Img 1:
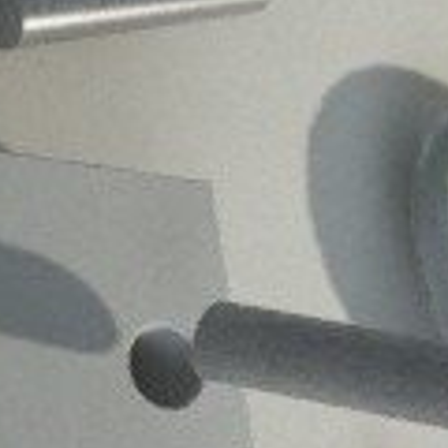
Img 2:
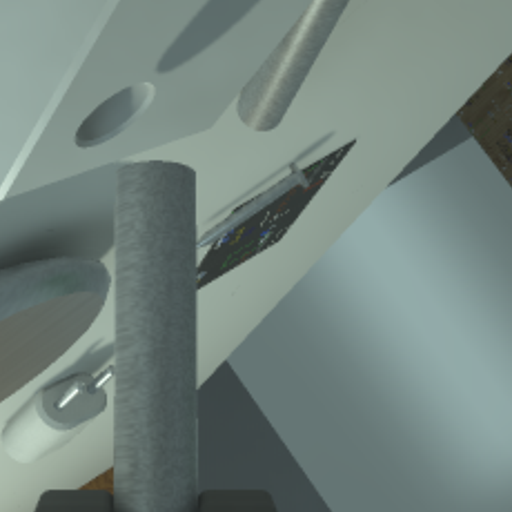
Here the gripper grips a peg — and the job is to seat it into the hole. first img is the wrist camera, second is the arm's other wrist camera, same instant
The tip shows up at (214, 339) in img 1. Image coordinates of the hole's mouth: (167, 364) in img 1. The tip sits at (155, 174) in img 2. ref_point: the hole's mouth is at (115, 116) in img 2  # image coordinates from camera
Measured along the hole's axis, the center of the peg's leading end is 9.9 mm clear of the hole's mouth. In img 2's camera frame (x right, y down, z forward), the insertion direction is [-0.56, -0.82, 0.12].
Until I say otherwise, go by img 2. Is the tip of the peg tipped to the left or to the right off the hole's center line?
right

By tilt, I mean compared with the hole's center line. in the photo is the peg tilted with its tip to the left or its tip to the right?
right
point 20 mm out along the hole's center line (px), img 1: (261, 316)
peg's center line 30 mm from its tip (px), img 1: (410, 377)
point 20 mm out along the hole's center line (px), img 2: (197, 233)
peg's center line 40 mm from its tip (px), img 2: (155, 470)
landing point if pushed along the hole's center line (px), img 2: (115, 117)
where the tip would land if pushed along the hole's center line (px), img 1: (169, 363)

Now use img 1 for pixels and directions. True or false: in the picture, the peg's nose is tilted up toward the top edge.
True

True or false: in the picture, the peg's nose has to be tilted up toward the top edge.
False
